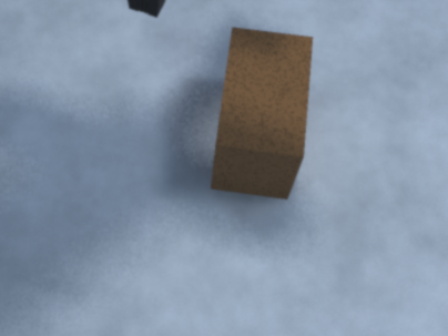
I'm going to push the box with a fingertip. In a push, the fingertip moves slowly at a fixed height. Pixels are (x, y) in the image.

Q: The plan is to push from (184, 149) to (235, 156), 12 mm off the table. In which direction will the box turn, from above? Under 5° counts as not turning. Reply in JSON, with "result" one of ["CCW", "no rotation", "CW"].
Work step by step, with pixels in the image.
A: In the image, it goes mostly right.
The center of mass is at (260, 115). Projected to the push's height, it's at (257, 130).
The push's line passes below the center of mass.
Pushing right, below the center of mass, turns it counterclockwise.
Answer: {"result": "CCW"}
